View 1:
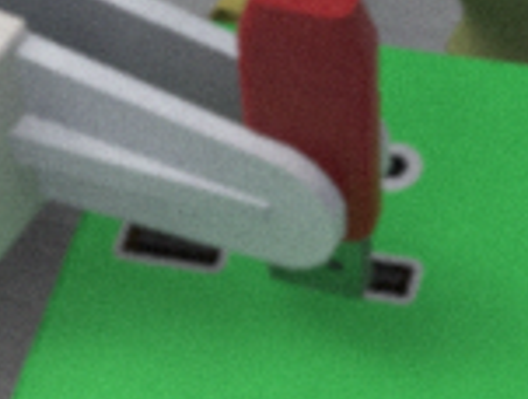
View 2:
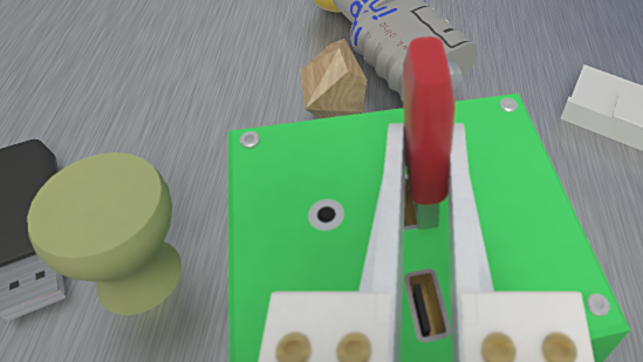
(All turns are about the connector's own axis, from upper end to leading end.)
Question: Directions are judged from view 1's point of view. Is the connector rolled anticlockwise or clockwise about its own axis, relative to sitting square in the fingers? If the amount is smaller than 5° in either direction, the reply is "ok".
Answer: anticlockwise
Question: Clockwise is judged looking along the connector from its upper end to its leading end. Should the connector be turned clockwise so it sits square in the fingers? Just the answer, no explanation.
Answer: yes
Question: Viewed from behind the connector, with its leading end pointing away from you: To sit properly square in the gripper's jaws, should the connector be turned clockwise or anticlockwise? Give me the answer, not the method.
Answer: clockwise
